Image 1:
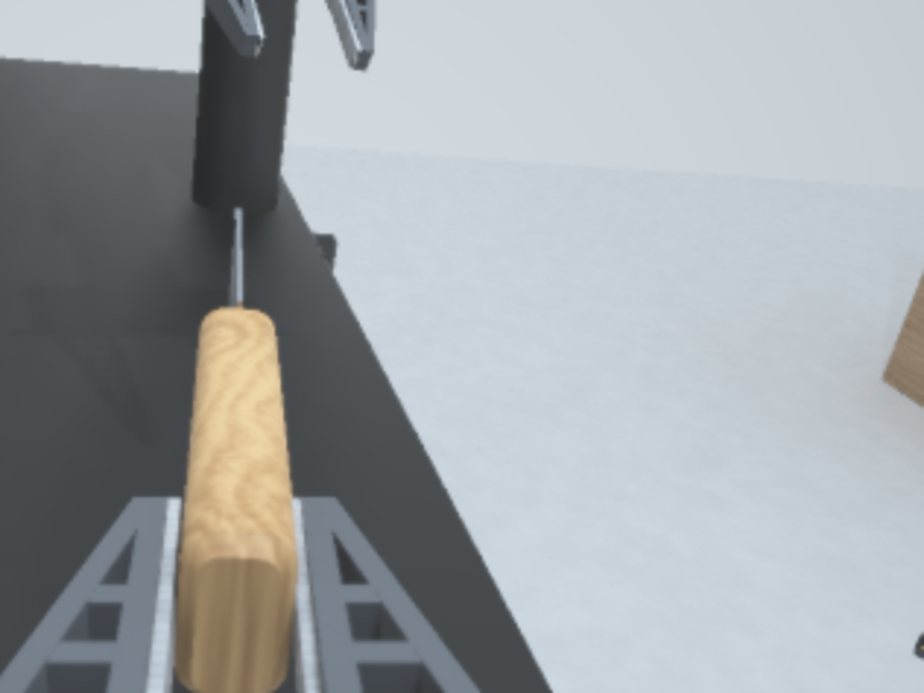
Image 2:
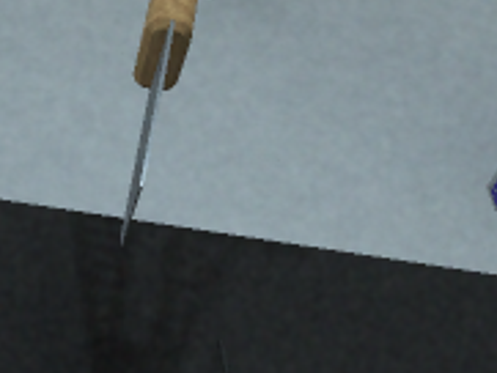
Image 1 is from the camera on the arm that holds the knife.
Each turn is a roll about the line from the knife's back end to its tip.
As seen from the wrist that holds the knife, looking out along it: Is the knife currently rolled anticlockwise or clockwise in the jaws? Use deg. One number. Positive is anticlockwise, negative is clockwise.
-4
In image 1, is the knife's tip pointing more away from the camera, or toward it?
away
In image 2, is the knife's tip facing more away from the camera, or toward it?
toward
